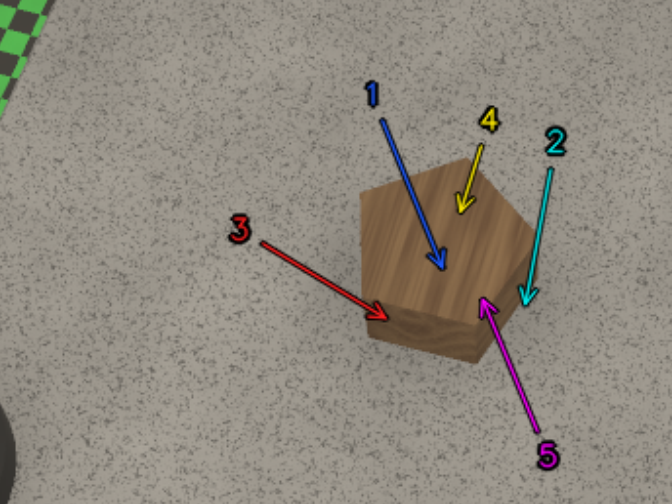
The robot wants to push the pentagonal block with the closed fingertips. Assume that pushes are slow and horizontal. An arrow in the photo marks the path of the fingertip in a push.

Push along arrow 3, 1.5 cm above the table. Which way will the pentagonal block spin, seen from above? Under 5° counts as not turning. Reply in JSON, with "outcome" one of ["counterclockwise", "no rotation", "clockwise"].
{"outcome": "counterclockwise"}
